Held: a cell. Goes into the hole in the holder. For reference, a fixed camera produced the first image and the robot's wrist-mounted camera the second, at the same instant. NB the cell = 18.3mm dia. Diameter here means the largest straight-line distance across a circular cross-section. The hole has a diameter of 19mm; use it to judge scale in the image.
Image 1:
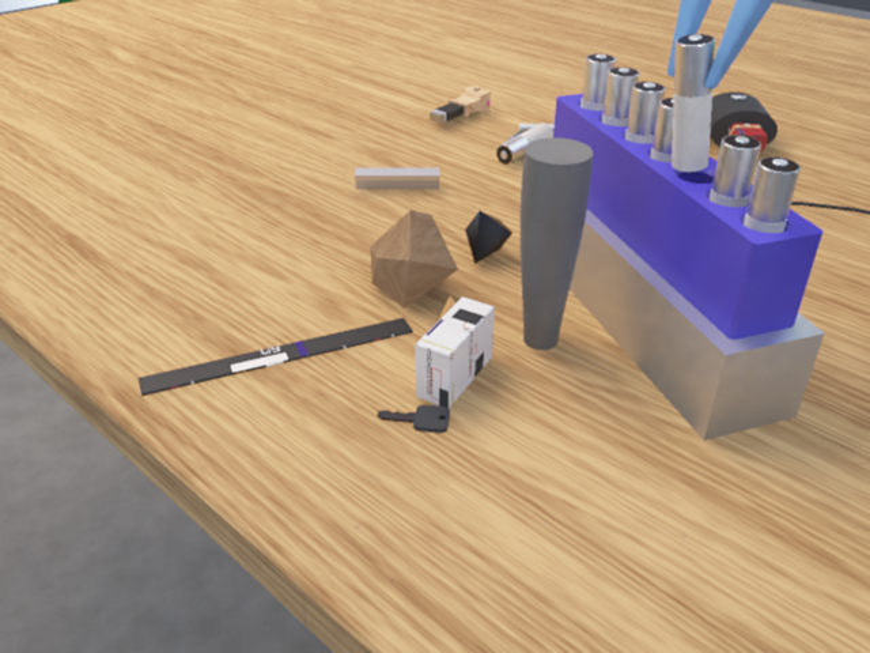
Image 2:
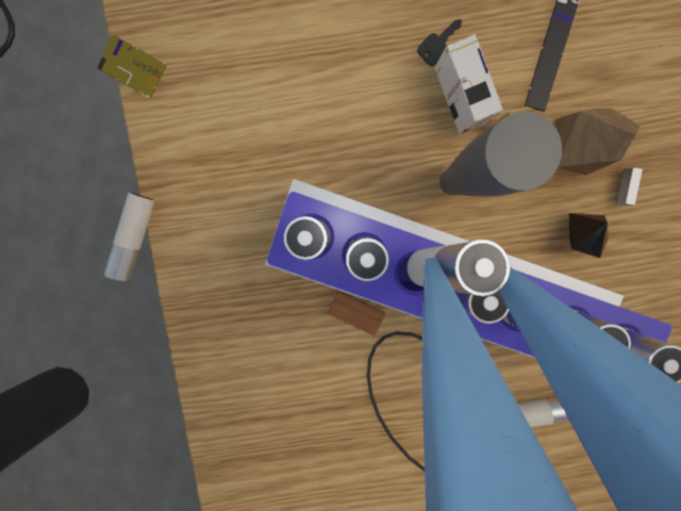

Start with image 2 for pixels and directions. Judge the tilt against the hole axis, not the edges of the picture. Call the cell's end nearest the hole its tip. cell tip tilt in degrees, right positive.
-5
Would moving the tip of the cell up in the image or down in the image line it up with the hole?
Down
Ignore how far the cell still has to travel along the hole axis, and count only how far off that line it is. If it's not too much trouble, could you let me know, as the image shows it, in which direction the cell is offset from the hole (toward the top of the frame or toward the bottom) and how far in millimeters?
Toward the top of the frame, 3.4 mm
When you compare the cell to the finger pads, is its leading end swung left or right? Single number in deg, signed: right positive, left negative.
-5
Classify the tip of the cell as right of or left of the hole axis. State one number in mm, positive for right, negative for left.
3.1
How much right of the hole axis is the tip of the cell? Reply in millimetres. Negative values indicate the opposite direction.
3.1
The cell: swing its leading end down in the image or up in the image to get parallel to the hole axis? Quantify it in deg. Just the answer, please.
Up, 6°
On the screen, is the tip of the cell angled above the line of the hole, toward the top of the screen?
No
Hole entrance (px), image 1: [696, 174]
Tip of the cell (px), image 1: [689, 164]
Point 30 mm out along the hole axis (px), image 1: [707, 119]
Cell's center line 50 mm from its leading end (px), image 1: [694, 70]
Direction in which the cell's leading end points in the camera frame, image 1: [0.13, 0.82, 0.56]
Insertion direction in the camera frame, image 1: [-0.01, 0.82, 0.57]
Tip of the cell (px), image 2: [425, 267]
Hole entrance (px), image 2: [416, 273]
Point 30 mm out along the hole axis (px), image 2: [429, 281]
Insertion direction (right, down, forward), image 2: [0.00, -0.09, 1.00]
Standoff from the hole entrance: 5.3 mm
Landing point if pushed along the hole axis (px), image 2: [423, 266]
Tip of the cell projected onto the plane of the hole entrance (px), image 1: [688, 174]
